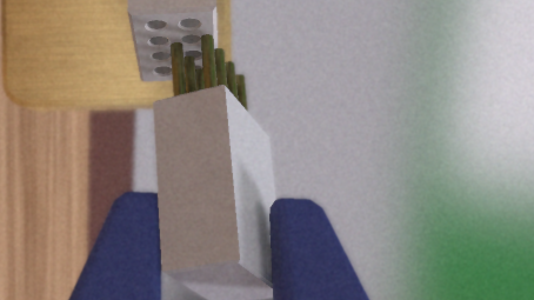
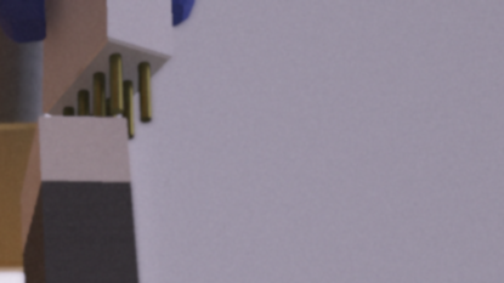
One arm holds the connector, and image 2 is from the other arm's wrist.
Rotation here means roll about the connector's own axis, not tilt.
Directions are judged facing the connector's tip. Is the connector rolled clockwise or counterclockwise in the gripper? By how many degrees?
clockwise, 30°

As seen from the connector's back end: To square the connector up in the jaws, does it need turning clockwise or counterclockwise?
clockwise

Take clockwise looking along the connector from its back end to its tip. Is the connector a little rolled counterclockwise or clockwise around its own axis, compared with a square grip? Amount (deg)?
counterclockwise, 30°

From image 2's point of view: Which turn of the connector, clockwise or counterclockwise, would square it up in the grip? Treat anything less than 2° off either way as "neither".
counterclockwise
